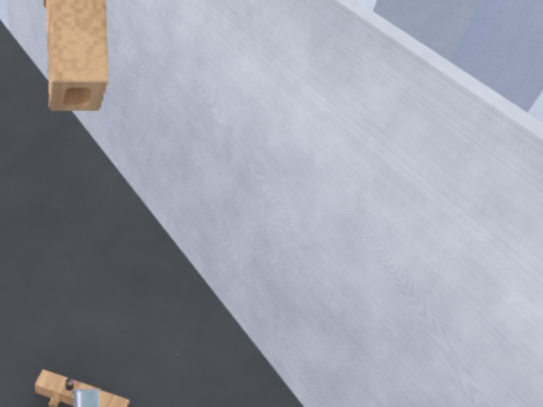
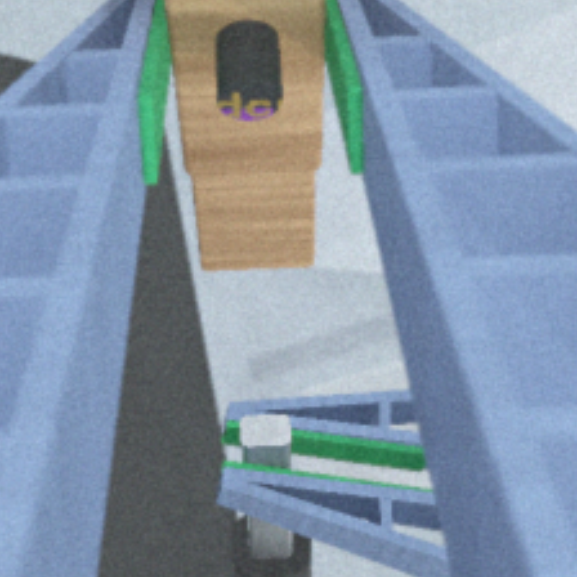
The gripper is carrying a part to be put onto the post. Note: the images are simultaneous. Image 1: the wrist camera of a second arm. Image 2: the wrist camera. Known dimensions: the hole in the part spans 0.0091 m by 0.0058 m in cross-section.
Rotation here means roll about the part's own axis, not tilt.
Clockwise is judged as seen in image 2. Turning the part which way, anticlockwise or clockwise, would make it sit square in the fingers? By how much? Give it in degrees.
0 degrees
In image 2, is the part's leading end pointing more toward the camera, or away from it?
Away
